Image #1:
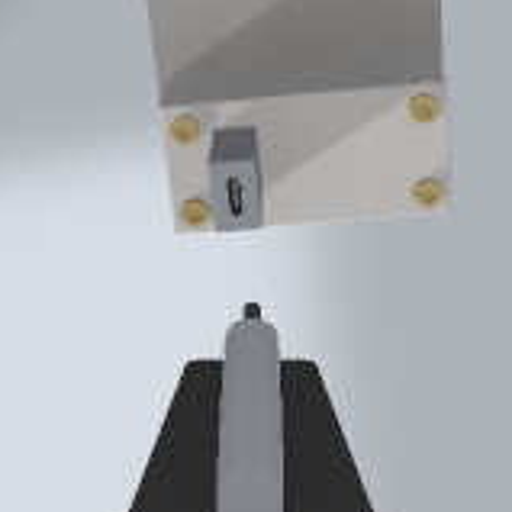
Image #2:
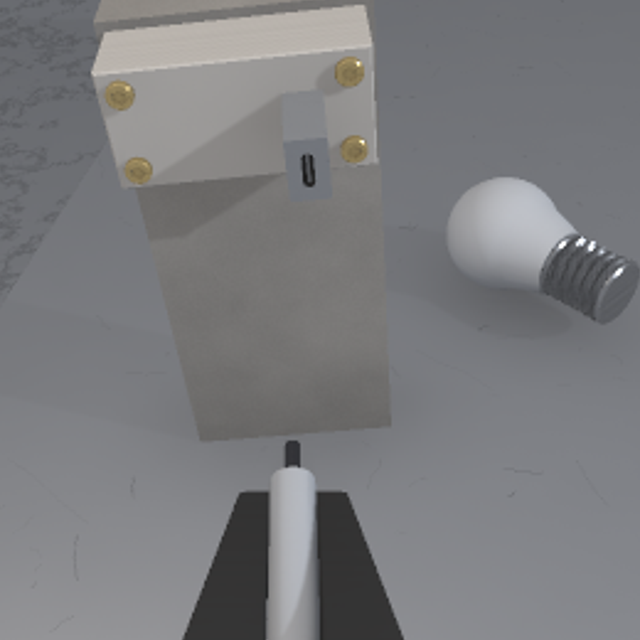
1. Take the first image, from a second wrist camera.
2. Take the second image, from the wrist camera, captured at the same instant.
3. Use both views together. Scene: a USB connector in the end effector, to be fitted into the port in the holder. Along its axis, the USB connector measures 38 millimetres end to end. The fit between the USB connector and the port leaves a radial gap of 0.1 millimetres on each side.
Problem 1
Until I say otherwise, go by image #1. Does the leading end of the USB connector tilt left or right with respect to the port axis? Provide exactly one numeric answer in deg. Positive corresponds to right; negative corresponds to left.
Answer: -1
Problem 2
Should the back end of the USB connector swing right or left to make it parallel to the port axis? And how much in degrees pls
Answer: Left, 1°
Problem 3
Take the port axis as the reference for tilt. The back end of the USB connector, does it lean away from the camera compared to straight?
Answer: Yes
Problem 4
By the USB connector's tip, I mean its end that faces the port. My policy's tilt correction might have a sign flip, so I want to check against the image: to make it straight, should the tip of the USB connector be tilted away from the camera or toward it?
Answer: The tip should be tilted away from the camera.
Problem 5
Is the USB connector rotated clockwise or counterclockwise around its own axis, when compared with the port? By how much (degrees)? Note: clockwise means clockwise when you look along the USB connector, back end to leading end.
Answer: Clockwise, 6°
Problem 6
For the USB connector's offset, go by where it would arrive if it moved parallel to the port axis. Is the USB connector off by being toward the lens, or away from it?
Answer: Toward the lens, 9.9 mm.
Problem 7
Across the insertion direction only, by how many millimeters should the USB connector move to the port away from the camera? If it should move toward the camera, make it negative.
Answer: +9.9 mm
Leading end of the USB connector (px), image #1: (252, 327)
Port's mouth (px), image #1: (235, 196)
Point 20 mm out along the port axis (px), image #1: (231, 236)
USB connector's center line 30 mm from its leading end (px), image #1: (250, 463)
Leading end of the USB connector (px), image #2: (292, 456)
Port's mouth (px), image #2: (308, 170)
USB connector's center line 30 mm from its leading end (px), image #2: (293, 618)
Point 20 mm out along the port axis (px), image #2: (311, 223)
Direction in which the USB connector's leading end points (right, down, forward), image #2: [-0.01, -0.65, 0.76]
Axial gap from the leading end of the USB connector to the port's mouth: 72.5 mm
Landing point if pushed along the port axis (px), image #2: (286, 208)
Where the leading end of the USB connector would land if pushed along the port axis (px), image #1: (258, 152)
